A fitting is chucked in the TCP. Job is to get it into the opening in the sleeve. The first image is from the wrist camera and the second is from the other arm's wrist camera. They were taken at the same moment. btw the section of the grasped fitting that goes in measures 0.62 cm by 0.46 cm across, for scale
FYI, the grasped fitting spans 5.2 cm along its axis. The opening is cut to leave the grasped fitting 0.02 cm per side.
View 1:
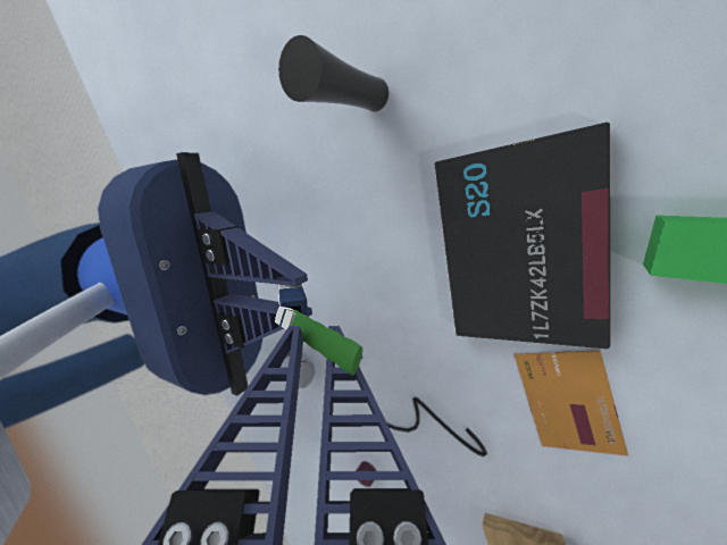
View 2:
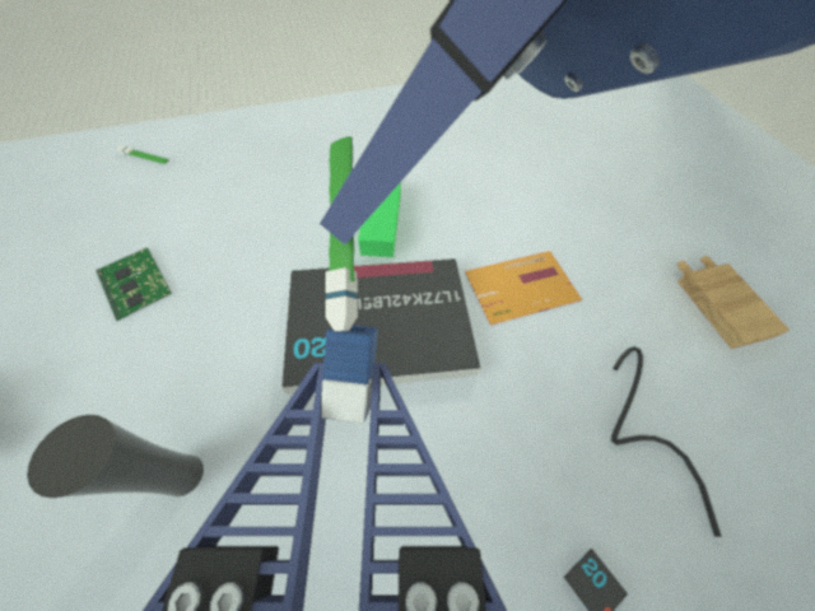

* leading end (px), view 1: [279, 313]
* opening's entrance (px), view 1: [295, 313]
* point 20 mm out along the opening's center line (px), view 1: [301, 339]
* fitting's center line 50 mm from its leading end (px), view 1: [352, 357]
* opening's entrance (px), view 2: [353, 328]
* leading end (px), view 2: [341, 330]
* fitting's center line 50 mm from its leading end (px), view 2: [340, 148]
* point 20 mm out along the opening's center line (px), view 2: [358, 252]
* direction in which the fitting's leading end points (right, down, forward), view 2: [0.04, 0.98, -0.18]
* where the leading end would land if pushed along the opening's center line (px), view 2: [341, 333]
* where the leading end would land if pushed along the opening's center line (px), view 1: [279, 312]
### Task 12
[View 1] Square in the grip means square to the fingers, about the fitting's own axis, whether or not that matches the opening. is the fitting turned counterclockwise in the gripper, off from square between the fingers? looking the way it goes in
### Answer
no
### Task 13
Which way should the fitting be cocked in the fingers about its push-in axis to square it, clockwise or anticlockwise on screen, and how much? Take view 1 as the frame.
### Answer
anticlockwise, 21.8°
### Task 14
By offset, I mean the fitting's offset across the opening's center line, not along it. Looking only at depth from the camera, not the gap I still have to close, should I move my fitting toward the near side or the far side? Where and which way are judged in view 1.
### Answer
Toward the far side.
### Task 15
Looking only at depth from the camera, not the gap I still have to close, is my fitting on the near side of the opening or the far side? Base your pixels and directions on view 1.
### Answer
It's on the near side.
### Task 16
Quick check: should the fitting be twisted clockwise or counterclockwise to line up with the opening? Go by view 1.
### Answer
counterclockwise
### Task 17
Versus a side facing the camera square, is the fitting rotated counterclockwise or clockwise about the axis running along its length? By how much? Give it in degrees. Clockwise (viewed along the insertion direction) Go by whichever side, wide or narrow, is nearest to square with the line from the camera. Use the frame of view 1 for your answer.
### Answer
counterclockwise, 18.0°
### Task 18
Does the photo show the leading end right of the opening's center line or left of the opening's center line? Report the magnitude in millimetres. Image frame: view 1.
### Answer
left, 5.8 mm
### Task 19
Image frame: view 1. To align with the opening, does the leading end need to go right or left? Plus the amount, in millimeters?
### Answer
right, 5.8 mm
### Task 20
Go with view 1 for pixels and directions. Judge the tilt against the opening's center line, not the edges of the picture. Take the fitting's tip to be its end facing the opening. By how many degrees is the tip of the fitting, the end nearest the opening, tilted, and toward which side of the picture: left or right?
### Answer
19.8° to the left
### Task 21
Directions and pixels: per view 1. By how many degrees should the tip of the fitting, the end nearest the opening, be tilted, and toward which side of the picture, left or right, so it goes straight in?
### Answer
19.8° to the right
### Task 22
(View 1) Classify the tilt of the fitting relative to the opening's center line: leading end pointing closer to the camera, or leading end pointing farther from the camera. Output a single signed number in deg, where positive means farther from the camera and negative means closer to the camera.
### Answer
7.0
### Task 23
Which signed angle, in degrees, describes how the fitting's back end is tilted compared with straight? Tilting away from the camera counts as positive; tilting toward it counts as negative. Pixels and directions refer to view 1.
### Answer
-7.0°
